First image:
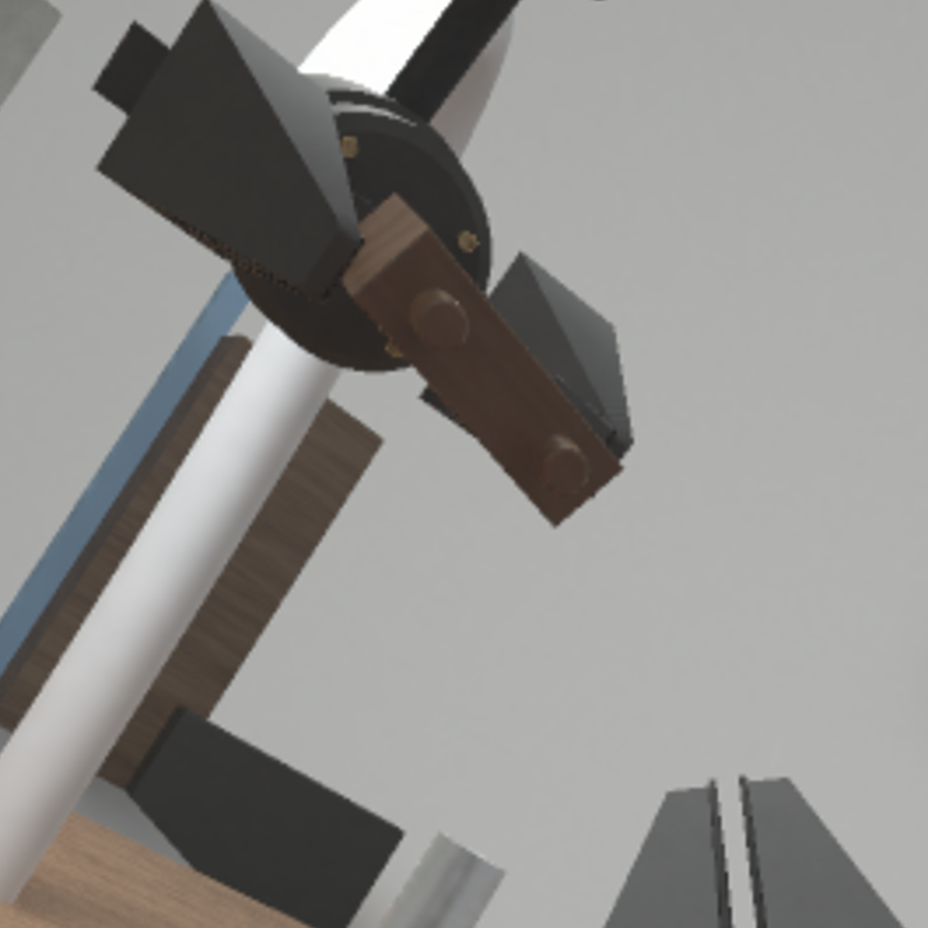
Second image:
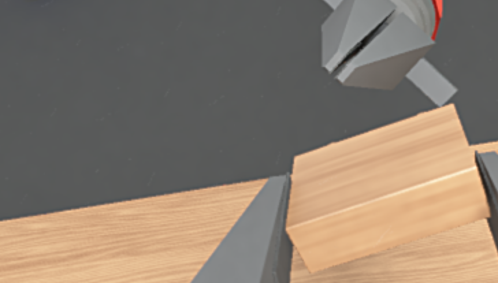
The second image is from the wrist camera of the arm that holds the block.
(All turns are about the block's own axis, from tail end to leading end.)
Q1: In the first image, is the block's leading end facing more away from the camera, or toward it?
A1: Toward

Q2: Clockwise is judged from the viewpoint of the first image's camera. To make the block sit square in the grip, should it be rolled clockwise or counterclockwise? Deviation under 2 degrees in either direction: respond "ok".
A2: Counterclockwise
